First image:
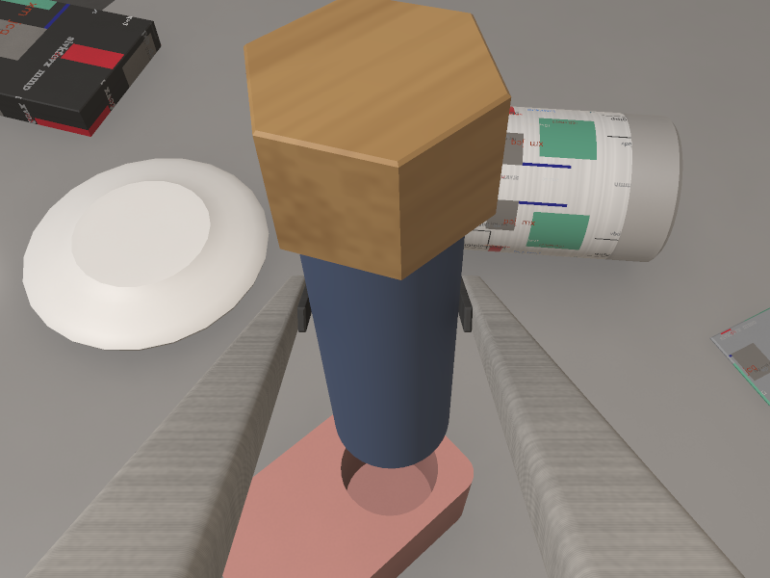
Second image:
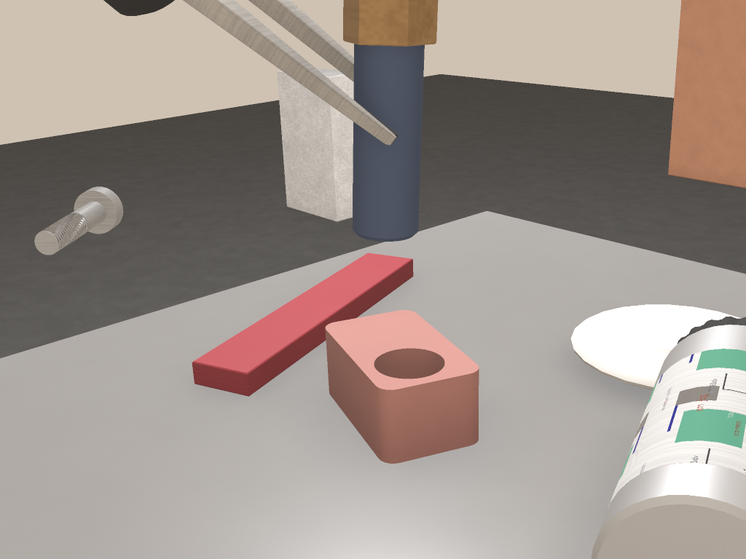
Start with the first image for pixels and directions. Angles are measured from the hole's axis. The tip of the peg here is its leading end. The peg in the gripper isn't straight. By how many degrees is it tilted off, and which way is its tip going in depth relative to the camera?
3°, tip toward the camera
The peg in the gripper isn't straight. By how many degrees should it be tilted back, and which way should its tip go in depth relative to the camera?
3°, tip away from the camera
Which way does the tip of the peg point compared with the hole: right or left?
Right
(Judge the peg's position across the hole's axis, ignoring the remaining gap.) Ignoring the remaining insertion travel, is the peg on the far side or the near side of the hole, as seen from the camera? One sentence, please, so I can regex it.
It is on the near side.
